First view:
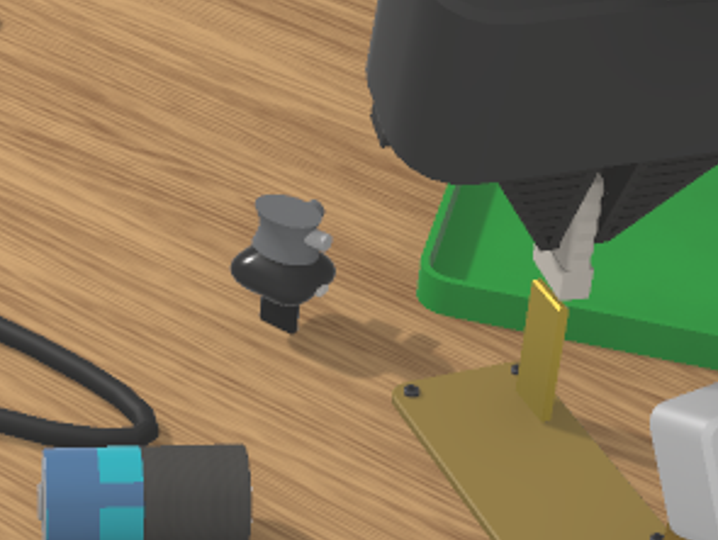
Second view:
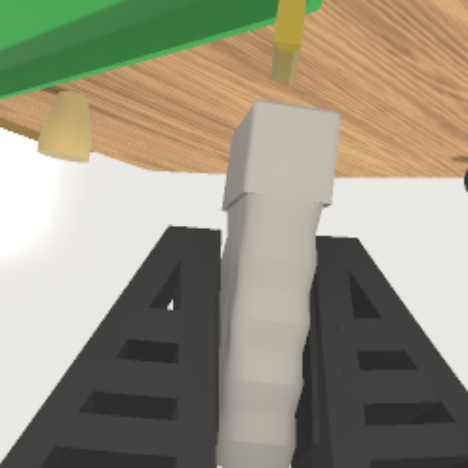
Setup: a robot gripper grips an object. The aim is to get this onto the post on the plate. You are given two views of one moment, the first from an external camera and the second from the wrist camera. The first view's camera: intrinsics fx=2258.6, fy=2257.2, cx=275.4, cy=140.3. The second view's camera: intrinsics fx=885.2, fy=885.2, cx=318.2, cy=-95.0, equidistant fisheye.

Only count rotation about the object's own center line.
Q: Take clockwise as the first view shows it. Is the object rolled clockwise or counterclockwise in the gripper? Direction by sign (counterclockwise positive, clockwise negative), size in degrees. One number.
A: 0
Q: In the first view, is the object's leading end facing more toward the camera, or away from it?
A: away
